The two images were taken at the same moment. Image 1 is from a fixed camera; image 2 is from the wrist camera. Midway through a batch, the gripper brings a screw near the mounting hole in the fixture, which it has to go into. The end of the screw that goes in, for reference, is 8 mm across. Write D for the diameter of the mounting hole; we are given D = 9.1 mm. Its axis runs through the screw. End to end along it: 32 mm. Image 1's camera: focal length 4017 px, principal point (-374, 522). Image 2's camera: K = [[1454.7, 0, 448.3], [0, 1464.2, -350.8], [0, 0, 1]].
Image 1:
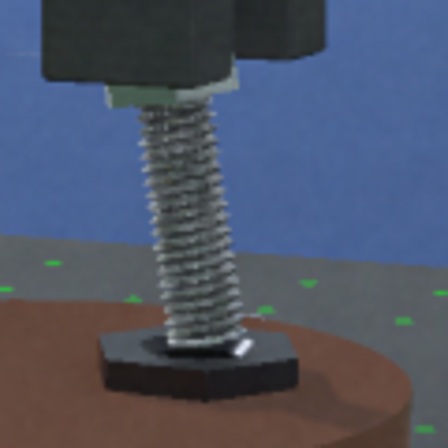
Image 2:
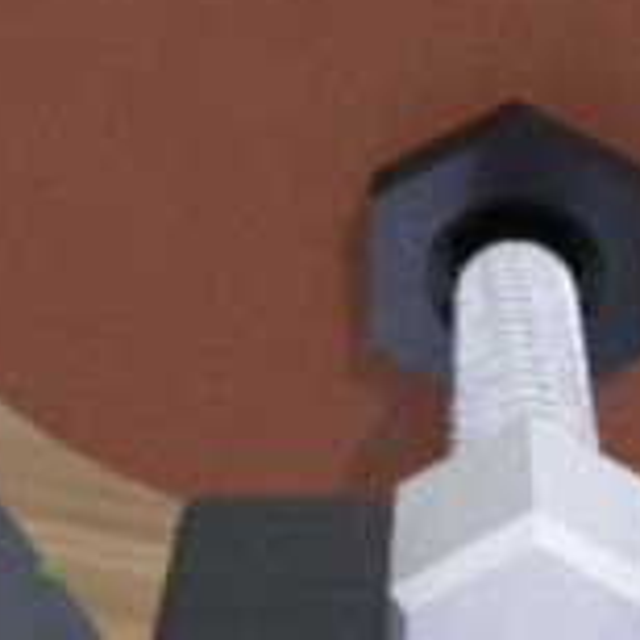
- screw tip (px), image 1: (207, 339)
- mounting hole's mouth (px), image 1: (197, 346)
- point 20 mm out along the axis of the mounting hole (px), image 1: (200, 147)
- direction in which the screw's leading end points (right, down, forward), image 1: [0.16, 0.97, 0.17]
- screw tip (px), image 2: (515, 299)
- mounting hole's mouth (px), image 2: (515, 276)
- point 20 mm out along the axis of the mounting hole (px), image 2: (525, 531)
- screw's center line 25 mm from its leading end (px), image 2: (529, 569)
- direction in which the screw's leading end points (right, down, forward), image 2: [0.02, -0.06, 1.00]
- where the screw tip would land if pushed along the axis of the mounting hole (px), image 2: (515, 291)
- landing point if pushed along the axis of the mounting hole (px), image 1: (207, 347)
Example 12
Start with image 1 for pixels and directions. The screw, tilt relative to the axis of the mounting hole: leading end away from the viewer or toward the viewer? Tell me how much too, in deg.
toward, 4 degrees
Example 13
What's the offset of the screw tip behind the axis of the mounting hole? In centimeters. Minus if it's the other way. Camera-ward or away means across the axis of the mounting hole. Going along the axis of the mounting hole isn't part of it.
0.0
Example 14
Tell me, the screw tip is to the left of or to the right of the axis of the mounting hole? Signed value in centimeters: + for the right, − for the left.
0.1
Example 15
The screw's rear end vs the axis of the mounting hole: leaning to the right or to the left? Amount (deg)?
left, 9 degrees
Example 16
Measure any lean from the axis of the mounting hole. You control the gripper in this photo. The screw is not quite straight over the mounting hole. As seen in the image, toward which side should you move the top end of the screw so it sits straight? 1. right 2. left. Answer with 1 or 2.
1
